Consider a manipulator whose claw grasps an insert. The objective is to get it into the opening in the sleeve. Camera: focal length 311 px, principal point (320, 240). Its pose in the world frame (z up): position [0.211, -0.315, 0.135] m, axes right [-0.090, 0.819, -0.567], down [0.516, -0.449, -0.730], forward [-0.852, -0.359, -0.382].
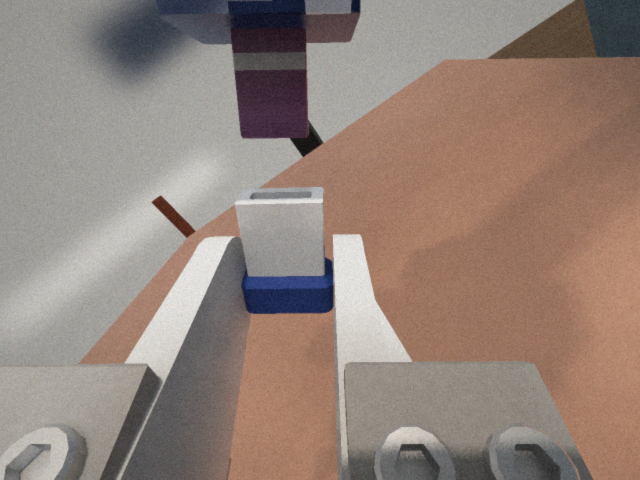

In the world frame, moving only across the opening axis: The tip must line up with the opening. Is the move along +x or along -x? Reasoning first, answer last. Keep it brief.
Move right ≈ 0.0 mm, along [-0.23, 0.81, -0.53]
Move farther from the camera ≈ 1.4 mm, along [-0.97, -0.20, 0.13]
x: 0.0 × -0.23 + 1.4 × -0.97 = -1.4 mm
=> -x

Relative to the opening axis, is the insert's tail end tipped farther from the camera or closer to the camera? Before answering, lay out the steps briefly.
If it were straight, the insert would be seen about 77° from end-on
It's seen about 87° from end-on
Its tail end leans 87 - 77 = 10° farther from the camera, so its tip points closer to the camera
=> farther

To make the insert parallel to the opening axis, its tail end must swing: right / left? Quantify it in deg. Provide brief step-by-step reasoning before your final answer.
Tip at (275, 137)
10 mm back along its center line: (270, 61)
If it were straight, that would be at (267, 60)
The difference has a component of 3.1 px right
At about 7.5 px/mm, that's 3.1 / 7.5 = 0.4 mm
Its tail end leans asin(0.4 / 10) = 2° that way, so its tip points left
=> 2° left

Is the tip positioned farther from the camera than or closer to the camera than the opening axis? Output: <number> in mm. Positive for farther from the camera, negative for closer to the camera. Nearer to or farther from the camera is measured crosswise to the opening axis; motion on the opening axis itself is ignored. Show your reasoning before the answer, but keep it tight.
Tip at (275, 137), opening at (281, 195)
Gap along the axis ≈ 9.7 mm
Pushed straight in, it lands at (281, 198)
Its miss has a component of 3.2 px closer to the camera
Scale that way ≈ 2.35 px/mm
Offset = 3.2 / 2.35 = 1.4 mm
=> -1.4

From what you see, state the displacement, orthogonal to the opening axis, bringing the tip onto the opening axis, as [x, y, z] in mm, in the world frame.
[-1.3, -0.3, 0.2]

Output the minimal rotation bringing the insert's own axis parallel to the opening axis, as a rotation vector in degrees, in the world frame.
[0, 8, -5]

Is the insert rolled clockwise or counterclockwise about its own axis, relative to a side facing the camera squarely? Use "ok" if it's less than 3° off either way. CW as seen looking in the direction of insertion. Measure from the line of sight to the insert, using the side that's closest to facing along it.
clockwise

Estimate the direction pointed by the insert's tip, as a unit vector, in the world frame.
[0.17, -0.54, -0.82]
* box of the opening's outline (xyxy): [248, 191, 311, 199]
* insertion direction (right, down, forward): [0.03, 0.86, 0.52]
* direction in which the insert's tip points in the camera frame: [0.01, 0.93, 0.37]
